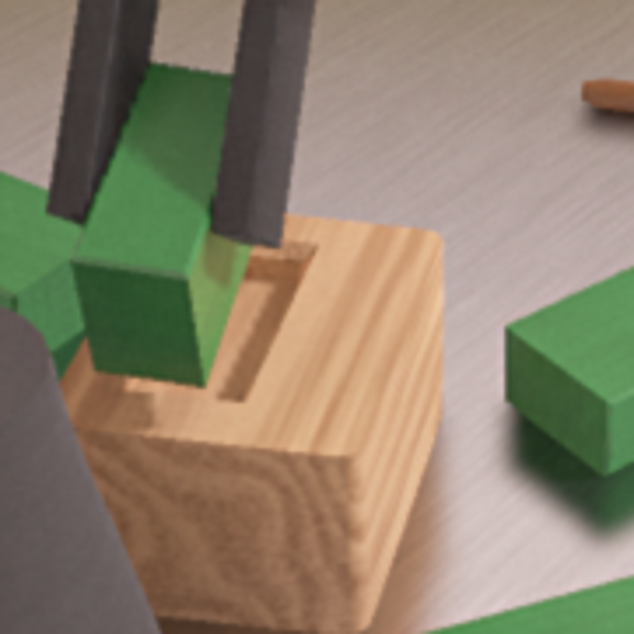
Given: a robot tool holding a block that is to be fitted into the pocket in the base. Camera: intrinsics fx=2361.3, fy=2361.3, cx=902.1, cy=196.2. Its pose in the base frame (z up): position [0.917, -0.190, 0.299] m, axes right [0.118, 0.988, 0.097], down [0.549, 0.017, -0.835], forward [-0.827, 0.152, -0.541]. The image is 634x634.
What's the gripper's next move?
Swing the block's upper end 2 deg right and 18 deg farther from the camera, pivoting on its lower end. Move the block 3.5 mm right and 7.0 mm farther from the camera. Then guide it straight in.
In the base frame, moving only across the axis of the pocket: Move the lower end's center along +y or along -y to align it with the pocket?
+y
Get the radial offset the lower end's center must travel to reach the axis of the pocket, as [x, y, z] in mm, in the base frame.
[-7.5, 2.2, 0.0]
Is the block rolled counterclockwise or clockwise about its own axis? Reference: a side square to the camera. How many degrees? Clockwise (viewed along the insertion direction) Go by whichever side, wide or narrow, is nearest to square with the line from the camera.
clockwise, 22 deg
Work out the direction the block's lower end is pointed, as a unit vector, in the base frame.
[-0.32, -0.01, -0.95]
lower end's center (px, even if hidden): (186, 281)
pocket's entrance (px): (215, 312)
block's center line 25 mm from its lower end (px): (168, 163)
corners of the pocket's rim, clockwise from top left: (198, 238), (302, 249), (234, 392), (120, 379)
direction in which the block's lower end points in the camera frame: [-0.14, 0.62, 0.77]
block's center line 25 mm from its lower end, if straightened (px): (173, 121)
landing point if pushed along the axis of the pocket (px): (191, 344)
